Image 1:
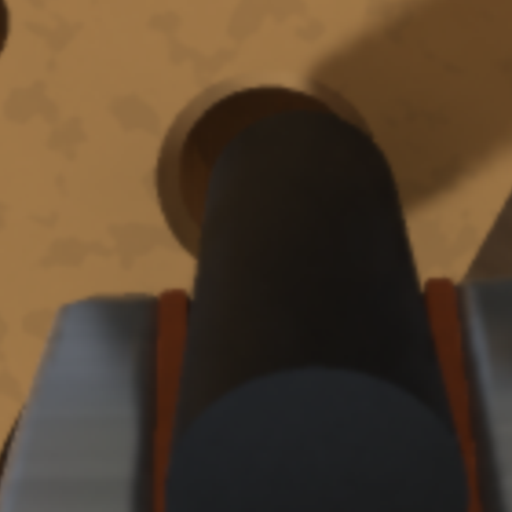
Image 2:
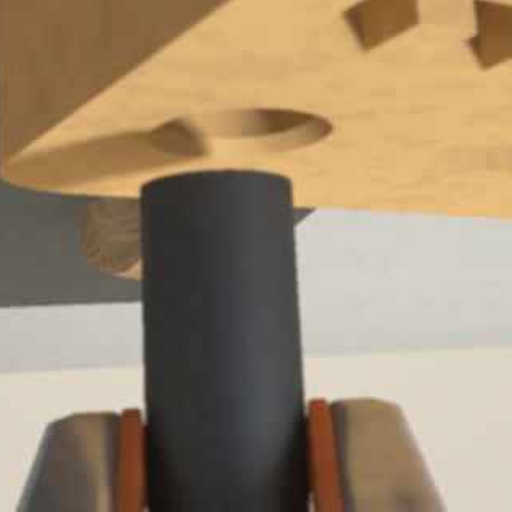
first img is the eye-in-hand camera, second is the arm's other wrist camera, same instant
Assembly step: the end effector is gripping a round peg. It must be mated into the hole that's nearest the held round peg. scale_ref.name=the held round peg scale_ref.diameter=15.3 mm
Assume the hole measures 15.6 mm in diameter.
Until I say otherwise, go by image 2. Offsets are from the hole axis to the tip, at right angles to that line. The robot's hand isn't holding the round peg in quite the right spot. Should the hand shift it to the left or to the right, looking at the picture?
It should shift it to the right.

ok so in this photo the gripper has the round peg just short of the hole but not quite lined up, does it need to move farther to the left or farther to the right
farther to the right

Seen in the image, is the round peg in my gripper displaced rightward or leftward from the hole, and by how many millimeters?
Leftward, 3 mm
